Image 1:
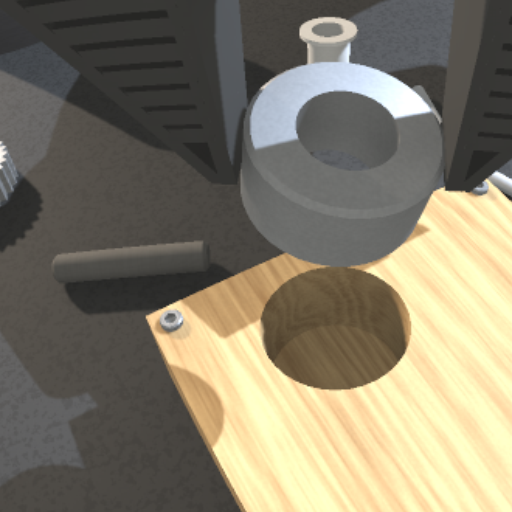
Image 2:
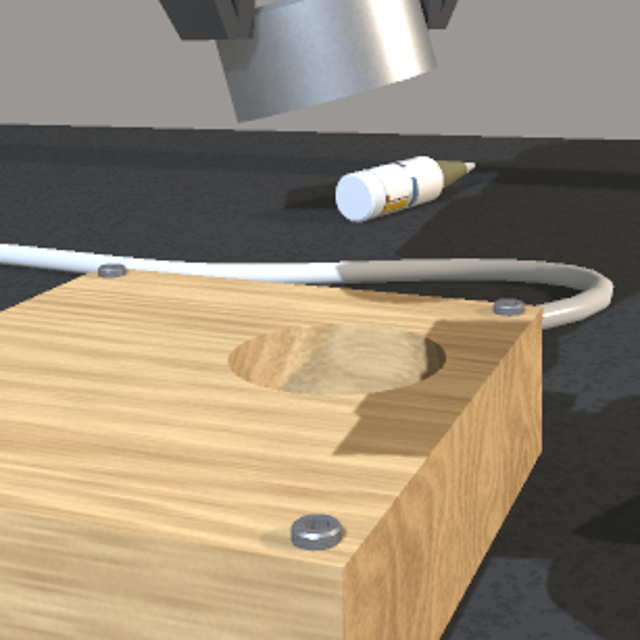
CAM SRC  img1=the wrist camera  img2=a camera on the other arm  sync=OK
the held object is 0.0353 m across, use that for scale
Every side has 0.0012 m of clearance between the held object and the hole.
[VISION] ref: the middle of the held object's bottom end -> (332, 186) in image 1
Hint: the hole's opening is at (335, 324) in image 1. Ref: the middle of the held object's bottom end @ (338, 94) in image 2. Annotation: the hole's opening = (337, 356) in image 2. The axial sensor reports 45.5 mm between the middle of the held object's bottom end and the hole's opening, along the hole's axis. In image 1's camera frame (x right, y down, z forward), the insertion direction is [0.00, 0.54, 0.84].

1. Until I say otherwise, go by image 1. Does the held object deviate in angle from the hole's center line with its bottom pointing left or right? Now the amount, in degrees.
left, 9°

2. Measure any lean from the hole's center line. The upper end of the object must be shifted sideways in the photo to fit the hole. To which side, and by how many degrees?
Left, 9°

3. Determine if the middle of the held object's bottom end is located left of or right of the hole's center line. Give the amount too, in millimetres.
0 mm

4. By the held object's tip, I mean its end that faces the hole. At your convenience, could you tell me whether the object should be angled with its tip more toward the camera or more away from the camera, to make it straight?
Toward

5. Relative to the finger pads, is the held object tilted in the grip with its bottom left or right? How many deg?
left, 10°
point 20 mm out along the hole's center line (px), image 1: (334, 271)
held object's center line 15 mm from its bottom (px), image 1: (346, 136)
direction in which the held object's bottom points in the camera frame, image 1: [-0.17, 0.34, 0.93]
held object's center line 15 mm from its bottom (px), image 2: (314, 9)
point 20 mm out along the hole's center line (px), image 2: (337, 241)
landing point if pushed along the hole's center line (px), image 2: (338, 355)
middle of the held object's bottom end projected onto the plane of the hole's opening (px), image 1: (334, 324)

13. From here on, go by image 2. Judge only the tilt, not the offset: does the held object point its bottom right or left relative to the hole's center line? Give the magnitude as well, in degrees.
right, 15°
